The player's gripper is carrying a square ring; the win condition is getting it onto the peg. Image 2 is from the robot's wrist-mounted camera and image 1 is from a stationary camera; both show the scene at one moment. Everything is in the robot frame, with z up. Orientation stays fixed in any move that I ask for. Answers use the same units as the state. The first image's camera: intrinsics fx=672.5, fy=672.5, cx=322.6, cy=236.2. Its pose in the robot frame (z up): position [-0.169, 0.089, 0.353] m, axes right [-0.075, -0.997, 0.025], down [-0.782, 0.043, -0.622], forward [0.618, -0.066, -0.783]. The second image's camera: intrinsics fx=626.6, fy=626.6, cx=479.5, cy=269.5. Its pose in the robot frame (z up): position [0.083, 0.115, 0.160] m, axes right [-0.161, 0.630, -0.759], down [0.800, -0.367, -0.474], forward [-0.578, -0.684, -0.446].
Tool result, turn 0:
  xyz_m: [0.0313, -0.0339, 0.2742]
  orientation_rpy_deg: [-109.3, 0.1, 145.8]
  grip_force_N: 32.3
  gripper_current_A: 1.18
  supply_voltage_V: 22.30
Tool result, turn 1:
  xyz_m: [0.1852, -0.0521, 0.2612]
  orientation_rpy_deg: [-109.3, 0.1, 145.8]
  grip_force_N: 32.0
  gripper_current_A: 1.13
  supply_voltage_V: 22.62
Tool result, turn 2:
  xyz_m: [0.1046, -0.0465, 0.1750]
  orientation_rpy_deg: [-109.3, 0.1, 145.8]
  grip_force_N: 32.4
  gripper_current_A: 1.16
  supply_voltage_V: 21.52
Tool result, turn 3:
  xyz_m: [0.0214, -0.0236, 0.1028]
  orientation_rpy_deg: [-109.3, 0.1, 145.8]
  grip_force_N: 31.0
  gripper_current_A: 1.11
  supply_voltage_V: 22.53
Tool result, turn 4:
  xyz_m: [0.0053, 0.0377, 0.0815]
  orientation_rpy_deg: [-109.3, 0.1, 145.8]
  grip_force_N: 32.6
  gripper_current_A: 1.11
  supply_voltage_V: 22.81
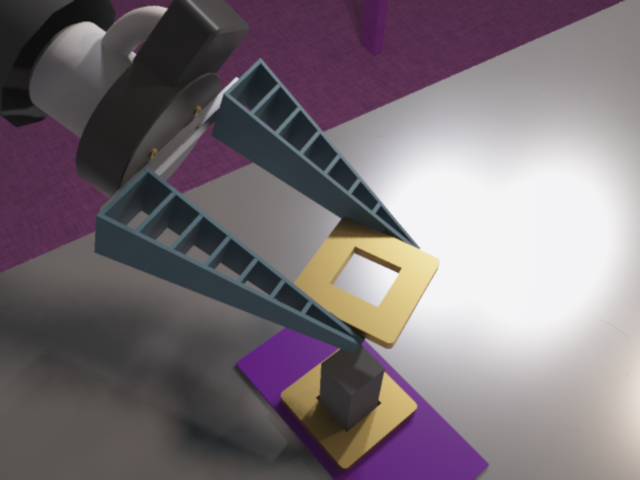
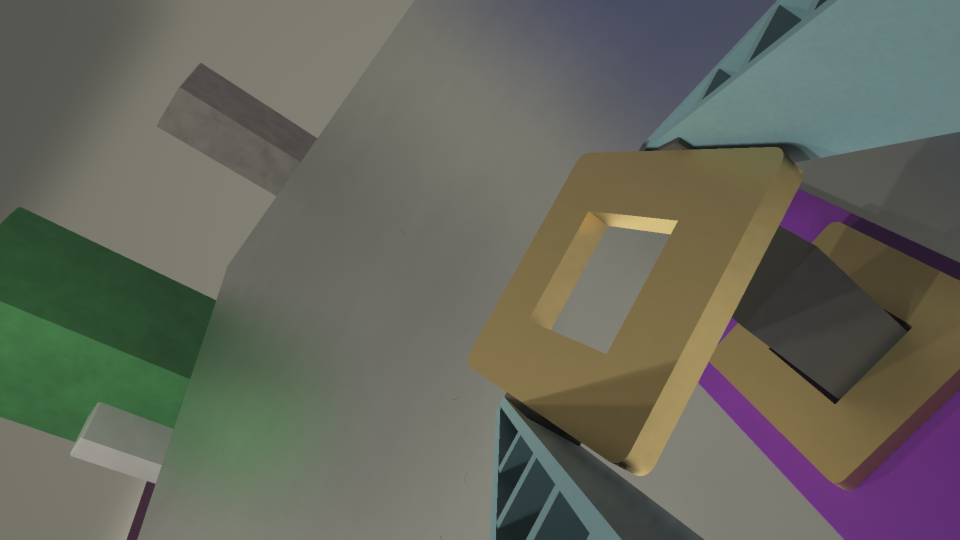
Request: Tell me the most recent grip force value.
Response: 32.6 N
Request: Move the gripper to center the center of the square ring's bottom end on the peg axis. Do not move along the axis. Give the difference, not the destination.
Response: [-0.0250, 0.0063, 0.0000]
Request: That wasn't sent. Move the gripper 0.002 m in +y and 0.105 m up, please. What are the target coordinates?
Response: [0.0053, 0.0397, 0.1865]
